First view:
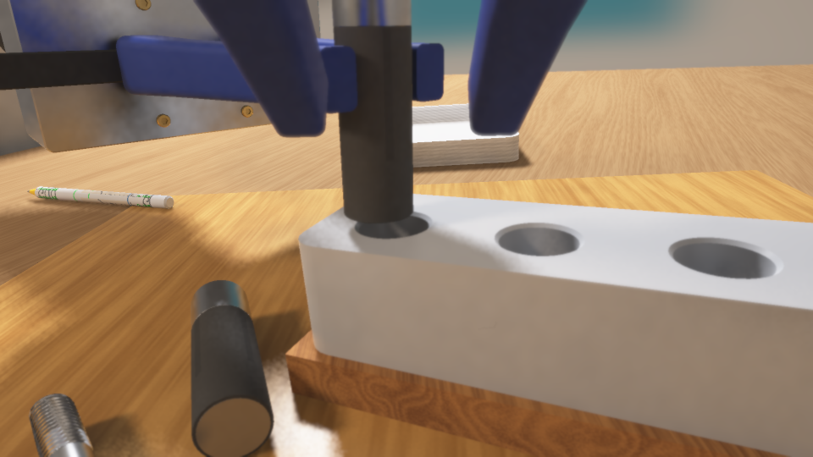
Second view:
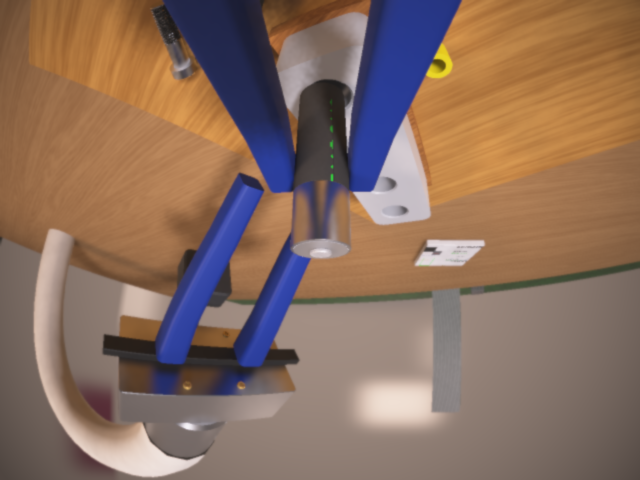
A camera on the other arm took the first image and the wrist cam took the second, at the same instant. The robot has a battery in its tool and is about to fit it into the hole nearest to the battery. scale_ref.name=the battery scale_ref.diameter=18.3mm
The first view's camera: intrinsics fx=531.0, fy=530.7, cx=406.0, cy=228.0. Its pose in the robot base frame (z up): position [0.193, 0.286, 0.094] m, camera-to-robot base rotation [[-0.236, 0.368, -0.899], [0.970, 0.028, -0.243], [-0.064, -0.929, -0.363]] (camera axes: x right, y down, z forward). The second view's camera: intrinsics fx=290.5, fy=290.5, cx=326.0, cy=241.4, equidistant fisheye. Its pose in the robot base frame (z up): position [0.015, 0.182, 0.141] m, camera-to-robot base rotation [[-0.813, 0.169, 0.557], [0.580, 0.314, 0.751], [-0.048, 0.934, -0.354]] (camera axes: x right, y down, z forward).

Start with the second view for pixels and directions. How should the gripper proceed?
Tilt the battery's rear end 3 deg to the left, pivoting on its tip. Move the battery 2.9 mm to the right and 2.2 mm away from the viewer. Then guide it straight in.
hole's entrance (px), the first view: (393, 223)
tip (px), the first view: (378, 212)
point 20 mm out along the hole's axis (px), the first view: (387, 149)
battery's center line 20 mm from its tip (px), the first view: (376, 137)
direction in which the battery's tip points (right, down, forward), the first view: [0.01, 0.94, 0.35]
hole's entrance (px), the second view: (329, 97)
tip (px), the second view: (322, 98)
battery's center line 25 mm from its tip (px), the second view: (321, 144)
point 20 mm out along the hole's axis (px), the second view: (327, 131)
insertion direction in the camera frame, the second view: [0.05, -0.93, 0.35]
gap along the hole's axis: 3.4 mm
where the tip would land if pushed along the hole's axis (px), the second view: (322, 93)
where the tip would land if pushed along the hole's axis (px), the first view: (379, 224)
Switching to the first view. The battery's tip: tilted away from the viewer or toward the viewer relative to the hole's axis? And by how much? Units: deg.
1 deg toward
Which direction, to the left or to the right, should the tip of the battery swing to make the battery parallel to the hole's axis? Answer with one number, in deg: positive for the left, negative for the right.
-3
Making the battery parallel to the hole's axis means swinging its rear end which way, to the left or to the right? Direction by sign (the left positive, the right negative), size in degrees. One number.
+3
